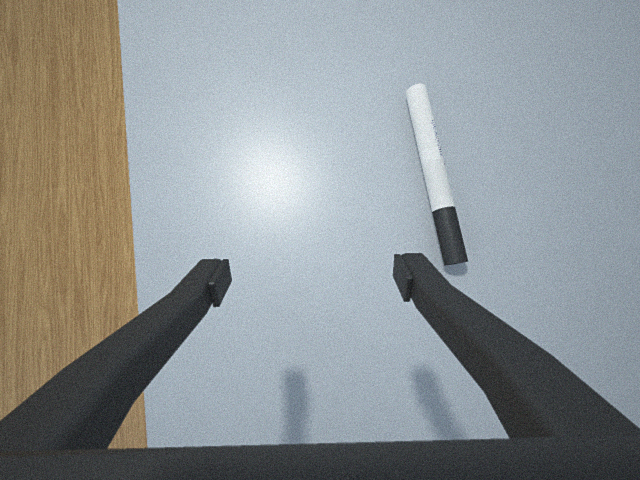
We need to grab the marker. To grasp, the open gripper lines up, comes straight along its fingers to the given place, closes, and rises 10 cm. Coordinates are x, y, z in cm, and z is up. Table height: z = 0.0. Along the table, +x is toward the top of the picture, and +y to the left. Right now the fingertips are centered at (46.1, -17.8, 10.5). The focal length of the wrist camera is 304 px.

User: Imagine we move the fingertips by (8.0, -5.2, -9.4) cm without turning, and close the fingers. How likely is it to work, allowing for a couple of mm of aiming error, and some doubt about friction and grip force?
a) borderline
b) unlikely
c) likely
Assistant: b
